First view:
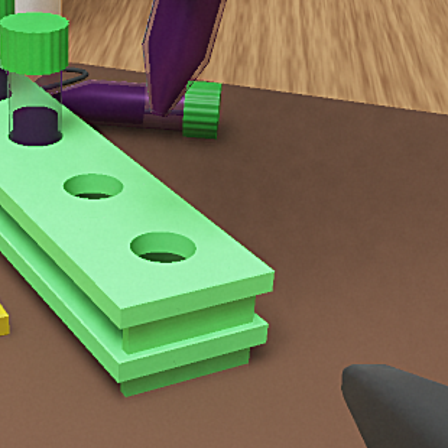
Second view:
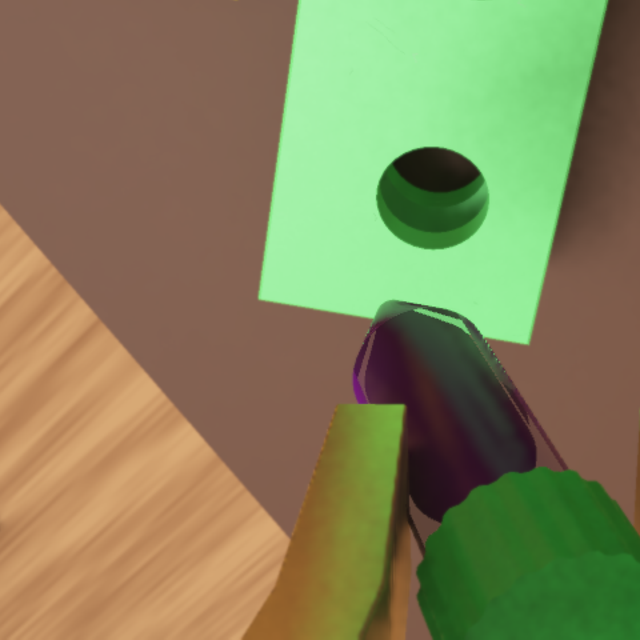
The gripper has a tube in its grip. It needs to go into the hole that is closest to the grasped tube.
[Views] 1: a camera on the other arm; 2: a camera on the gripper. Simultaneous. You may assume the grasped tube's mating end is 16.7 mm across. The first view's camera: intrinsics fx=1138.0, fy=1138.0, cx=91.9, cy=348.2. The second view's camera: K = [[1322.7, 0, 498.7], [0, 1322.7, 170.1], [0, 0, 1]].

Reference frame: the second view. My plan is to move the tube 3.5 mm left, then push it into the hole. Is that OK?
Not yet. That move goes the wrong way. Swing the tube's back end 17.7° left and 4.2° away from the camera, pivoting on its tip. Move the tube 3.5 mm right. Then guide it straight in.
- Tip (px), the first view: x=158, y=114
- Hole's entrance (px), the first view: x=163, y=246
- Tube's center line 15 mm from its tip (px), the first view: x=175, y=53
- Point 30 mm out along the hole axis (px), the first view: x=169, y=139
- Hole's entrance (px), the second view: x=432, y=198
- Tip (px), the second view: x=391, y=314
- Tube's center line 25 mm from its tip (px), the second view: x=444, y=414
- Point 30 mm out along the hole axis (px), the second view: x=421, y=291
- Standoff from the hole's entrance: 37.1 mm
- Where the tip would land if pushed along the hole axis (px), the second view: x=410, y=195
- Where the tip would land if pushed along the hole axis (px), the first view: x=151, y=249
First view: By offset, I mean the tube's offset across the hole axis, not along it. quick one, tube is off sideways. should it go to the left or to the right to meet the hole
to the right
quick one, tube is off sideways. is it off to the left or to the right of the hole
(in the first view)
to the left
